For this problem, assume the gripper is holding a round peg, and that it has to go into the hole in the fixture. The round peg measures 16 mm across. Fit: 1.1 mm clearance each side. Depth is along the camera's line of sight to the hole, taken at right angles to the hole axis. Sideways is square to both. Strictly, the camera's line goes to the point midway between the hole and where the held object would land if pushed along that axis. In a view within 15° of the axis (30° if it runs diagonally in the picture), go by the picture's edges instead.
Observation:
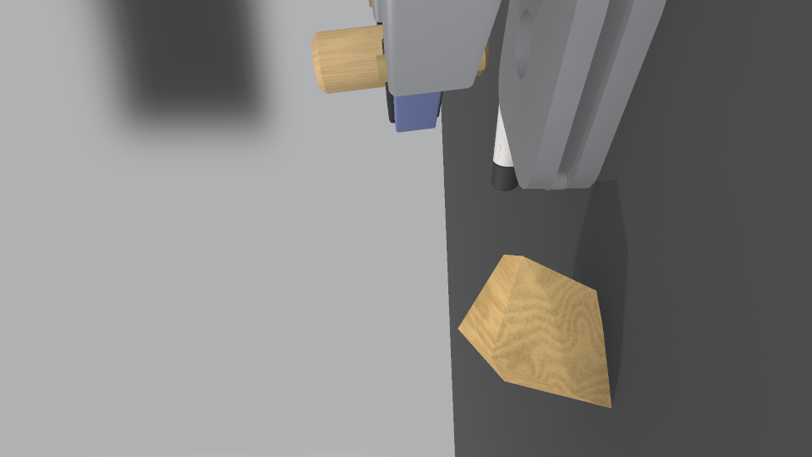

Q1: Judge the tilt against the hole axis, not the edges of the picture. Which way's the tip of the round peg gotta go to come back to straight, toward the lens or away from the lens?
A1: Toward
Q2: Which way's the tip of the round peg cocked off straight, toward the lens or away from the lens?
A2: Away
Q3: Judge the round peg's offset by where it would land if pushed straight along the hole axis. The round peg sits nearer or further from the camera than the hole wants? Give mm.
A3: Nearer, 2.1 mm.
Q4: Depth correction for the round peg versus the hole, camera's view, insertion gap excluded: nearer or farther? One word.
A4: farther
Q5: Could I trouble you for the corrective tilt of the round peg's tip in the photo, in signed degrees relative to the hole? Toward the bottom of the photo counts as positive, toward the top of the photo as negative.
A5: +6°
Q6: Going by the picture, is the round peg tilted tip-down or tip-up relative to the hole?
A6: tip-up
